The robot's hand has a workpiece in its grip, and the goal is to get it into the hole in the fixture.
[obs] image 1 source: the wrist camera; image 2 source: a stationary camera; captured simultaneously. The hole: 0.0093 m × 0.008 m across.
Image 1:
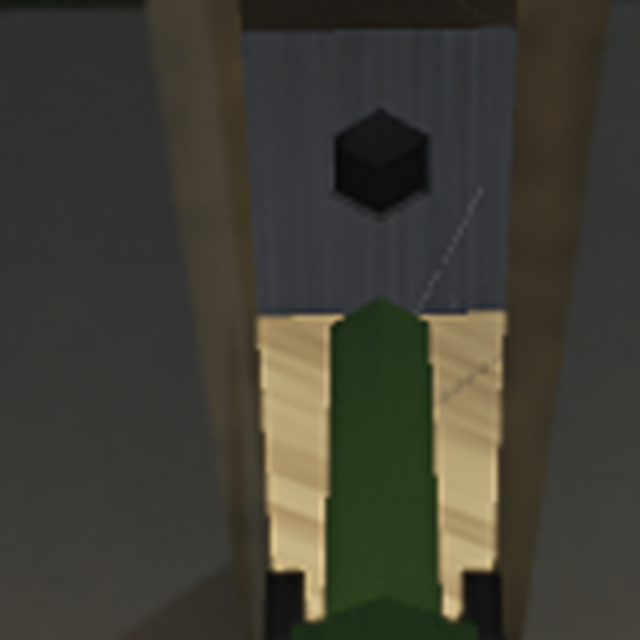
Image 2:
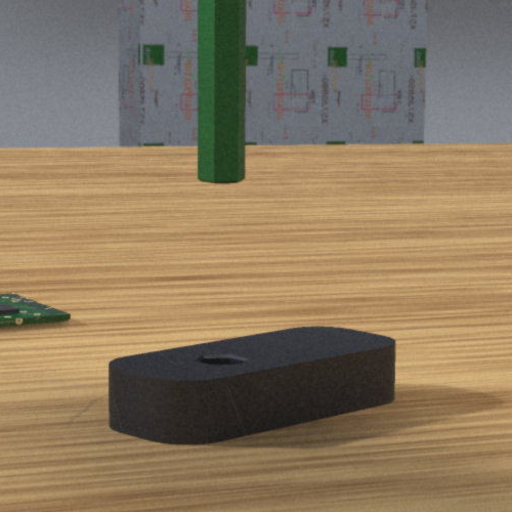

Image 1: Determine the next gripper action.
It's lined up and straight, so slide it straight in.
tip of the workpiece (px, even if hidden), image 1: (380, 346)
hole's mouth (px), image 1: (378, 166)
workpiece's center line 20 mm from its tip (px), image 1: (381, 482)
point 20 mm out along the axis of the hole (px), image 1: (379, 267)
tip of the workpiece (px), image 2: (221, 181)
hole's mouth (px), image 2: (221, 359)
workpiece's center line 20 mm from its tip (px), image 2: (221, 70)
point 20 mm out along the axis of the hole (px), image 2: (222, 252)
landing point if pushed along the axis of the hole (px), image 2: (220, 359)
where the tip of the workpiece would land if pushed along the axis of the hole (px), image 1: (379, 168)
